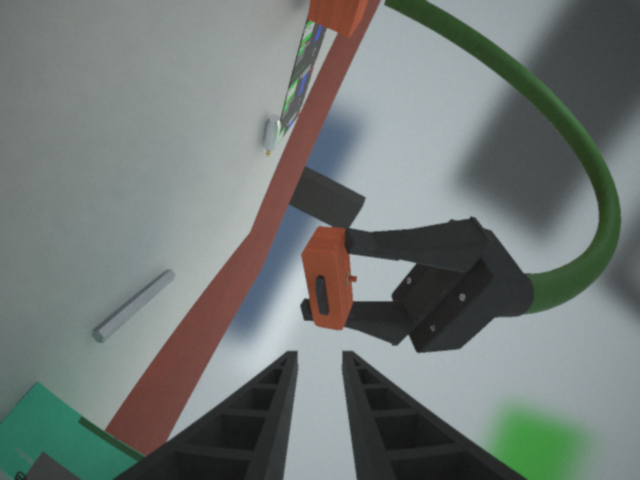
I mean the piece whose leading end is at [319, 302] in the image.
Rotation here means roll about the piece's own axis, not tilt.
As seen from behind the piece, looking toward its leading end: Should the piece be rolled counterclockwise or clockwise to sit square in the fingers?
Counterclockwise
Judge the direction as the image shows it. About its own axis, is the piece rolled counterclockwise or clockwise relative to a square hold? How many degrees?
30.0° counterclockwise
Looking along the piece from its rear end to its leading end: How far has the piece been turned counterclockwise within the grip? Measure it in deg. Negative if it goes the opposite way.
-30.0
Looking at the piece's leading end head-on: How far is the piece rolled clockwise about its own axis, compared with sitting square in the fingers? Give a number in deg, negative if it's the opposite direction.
-30.0
